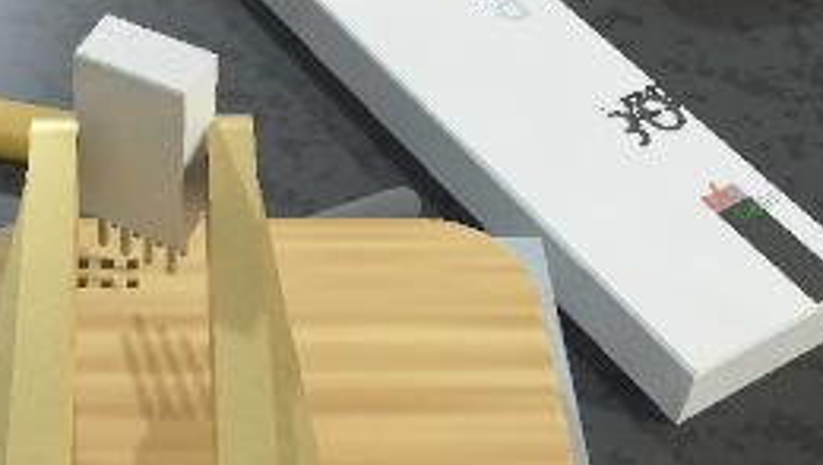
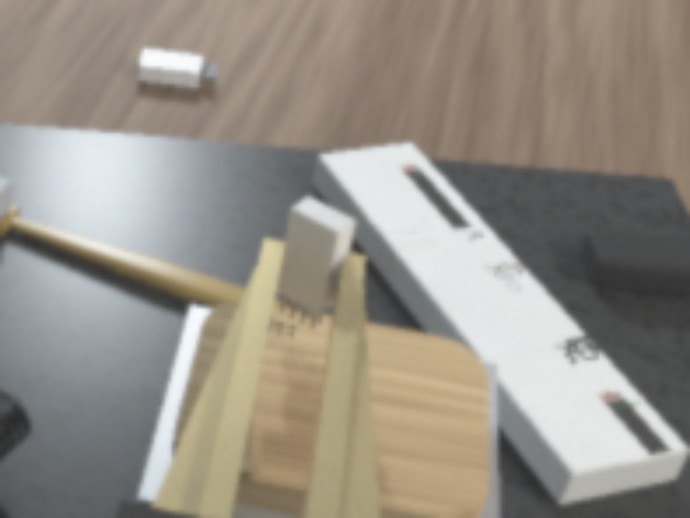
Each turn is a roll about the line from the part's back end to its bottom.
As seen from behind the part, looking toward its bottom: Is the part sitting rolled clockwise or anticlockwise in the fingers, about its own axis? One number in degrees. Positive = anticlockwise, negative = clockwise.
-28.3
